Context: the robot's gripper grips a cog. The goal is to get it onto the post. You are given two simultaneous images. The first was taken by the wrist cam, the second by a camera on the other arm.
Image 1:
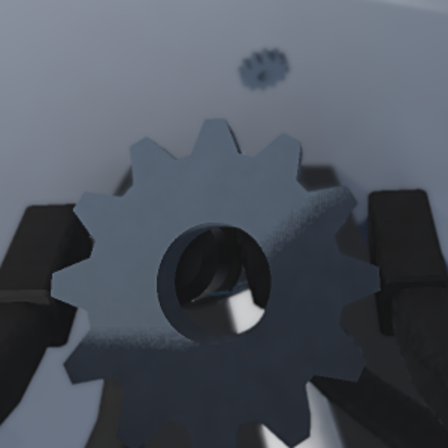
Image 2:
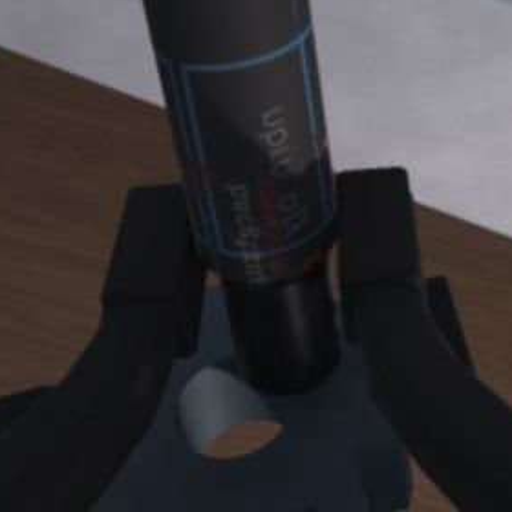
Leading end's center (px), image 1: [225, 279]
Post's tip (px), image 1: [170, 257]
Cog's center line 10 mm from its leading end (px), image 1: [215, 281]
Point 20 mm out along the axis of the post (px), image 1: [135, 256]
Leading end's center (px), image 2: [234, 403]
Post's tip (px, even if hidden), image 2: [292, 363]
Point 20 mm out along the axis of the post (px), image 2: [311, 474]
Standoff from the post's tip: 0.2 mm
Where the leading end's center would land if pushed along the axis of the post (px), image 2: [234, 402]
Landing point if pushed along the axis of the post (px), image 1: [225, 279]
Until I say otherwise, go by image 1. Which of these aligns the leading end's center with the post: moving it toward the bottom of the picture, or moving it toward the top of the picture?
Up
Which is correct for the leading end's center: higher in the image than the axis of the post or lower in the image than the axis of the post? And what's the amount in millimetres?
2.9 mm lower
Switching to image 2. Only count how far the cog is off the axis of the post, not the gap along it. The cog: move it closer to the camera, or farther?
Farther
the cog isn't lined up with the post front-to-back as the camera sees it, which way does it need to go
back, away from the camera
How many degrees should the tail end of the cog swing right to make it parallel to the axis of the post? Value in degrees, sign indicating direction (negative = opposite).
0.0
